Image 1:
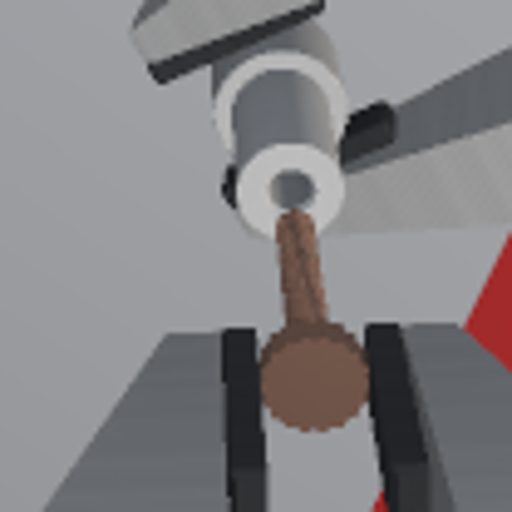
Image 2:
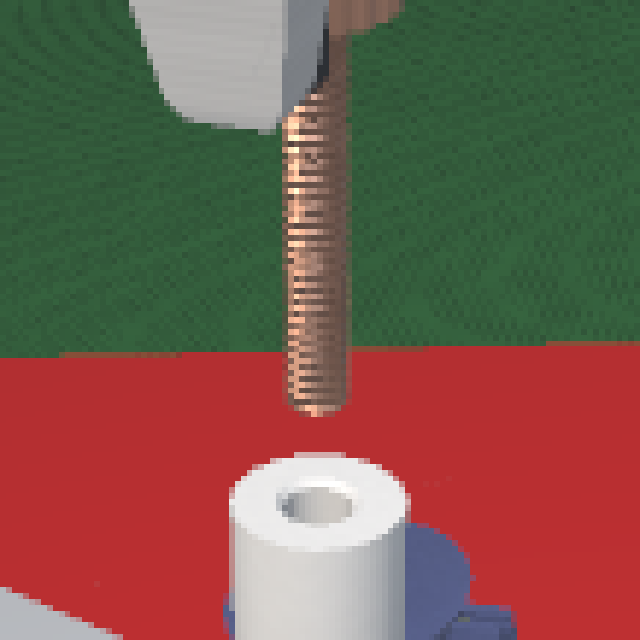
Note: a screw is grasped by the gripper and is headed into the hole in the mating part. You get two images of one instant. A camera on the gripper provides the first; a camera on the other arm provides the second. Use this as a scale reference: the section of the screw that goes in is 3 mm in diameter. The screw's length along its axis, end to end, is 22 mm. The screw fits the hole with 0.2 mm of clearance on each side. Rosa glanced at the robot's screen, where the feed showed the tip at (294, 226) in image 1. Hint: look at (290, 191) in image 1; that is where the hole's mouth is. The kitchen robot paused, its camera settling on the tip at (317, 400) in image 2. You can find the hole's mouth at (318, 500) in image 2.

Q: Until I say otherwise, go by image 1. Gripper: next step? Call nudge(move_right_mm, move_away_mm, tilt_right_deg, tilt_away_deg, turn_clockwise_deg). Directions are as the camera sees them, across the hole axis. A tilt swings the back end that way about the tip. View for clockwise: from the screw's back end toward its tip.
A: nudge(0.0, 0.0, 0, 0, 0)
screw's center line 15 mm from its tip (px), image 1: (308, 332)
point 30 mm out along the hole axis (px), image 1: (318, 412)
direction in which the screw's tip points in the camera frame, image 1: [0.04, -0.42, 0.91]
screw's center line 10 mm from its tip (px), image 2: (315, 204)
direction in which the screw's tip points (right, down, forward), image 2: [0.07, 0.85, 0.52]
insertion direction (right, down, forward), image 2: [0.07, 0.85, 0.52]
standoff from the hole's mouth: 6 mm
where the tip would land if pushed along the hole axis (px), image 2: (318, 500)
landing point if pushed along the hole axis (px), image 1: (290, 191)
